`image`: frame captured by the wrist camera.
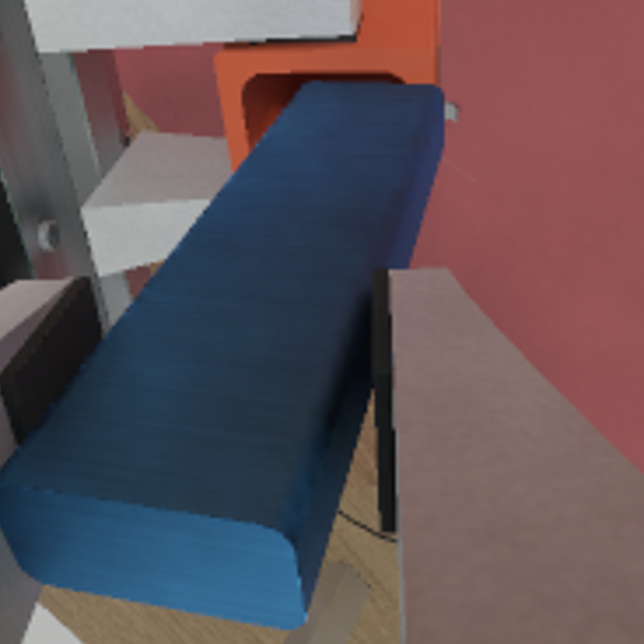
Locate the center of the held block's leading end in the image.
(371, 119)

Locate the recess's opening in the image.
(326, 121)

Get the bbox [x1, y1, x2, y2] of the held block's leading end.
[298, 80, 445, 157]

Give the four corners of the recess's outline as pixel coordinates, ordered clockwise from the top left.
(237, 73), (410, 71), (411, 167), (251, 166)

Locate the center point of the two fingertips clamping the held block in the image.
(241, 345)

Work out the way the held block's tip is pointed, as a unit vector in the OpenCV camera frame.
[0.22, -0.55, 0.80]

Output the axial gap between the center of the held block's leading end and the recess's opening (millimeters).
1.3

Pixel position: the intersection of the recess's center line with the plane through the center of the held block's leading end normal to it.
(325, 124)

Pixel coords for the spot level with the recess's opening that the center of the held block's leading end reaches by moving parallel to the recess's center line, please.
(372, 116)

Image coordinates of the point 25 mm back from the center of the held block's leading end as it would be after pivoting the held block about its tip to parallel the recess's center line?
(352, 193)

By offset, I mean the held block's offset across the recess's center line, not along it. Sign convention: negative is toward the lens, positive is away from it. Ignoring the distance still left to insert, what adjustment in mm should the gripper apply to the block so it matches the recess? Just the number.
3.5

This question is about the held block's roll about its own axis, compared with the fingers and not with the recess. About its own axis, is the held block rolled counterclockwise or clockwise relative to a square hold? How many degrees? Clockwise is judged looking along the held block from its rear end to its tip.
0°

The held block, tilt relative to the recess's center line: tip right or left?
right

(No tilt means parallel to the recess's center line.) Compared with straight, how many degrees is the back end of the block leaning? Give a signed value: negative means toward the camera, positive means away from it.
+2°

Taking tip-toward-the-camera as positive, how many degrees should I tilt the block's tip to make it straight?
-2 degrees
